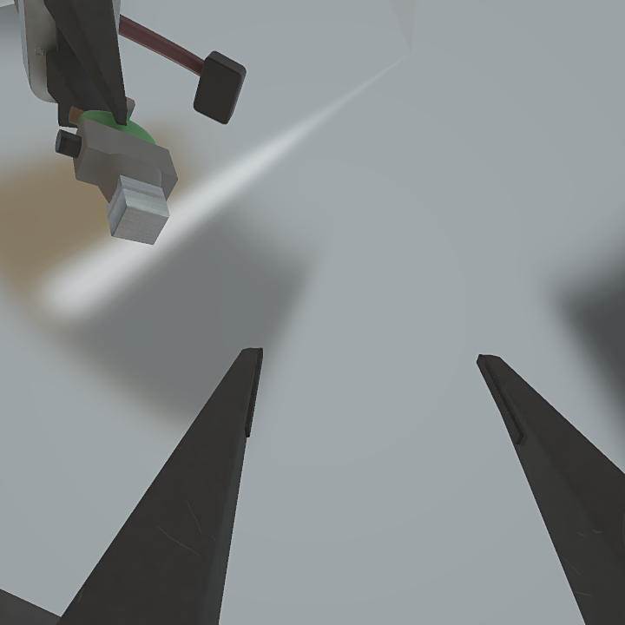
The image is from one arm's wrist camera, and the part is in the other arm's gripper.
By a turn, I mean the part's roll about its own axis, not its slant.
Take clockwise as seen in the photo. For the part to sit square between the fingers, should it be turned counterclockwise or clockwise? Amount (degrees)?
counterclockwise, 14°
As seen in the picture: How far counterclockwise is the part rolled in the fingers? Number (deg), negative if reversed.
-14
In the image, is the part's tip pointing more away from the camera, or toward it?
toward
